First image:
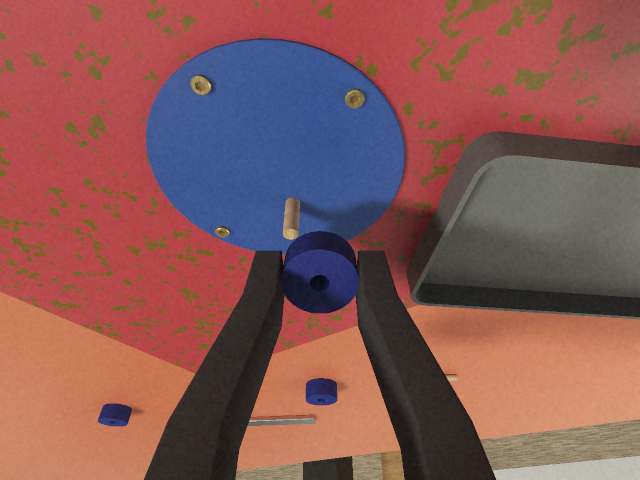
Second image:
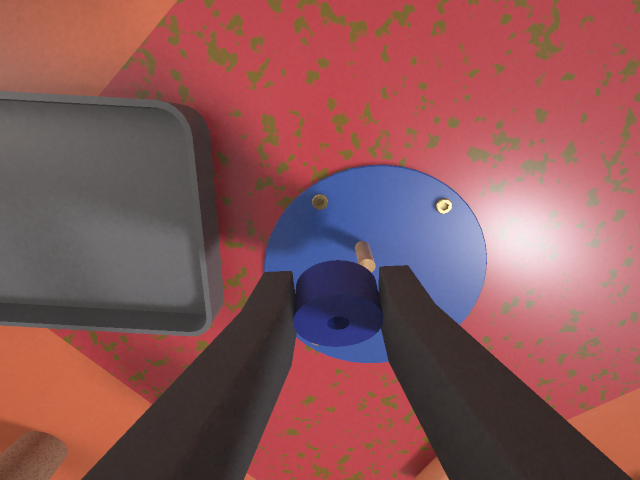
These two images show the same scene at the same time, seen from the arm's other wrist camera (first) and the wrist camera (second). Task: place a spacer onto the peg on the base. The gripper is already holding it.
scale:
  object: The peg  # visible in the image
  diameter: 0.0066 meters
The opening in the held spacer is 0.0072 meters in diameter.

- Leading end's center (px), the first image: [320, 262]
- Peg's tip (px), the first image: [290, 234]
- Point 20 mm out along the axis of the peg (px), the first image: [287, 272]
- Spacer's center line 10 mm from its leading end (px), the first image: [319, 276]
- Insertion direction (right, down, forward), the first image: [0.00, -0.74, 0.67]
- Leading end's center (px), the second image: [336, 288]
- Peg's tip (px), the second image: [367, 266]
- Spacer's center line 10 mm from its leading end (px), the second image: [337, 312]
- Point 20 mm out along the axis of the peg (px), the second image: [374, 293]
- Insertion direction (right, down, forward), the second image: [0.02, -0.35, 0.94]
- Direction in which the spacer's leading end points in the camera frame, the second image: [-0.02, -0.64, 0.77]
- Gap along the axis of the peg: 15.4 mm
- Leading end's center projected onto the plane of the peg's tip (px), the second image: [335, 268]
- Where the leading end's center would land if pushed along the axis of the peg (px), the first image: [320, 233]

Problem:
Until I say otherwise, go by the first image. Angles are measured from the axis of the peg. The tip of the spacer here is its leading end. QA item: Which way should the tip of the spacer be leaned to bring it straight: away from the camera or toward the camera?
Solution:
The tip should be leaned 19° toward the camera.

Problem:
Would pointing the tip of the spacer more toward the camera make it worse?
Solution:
No

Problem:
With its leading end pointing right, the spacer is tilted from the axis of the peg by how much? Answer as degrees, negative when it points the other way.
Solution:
2
